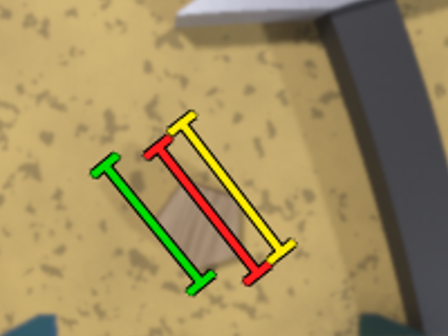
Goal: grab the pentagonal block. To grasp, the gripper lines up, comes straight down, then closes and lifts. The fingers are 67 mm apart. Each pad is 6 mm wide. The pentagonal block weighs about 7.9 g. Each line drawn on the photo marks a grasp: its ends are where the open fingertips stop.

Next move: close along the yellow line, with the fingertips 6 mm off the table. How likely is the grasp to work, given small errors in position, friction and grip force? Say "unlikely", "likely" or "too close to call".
unlikely
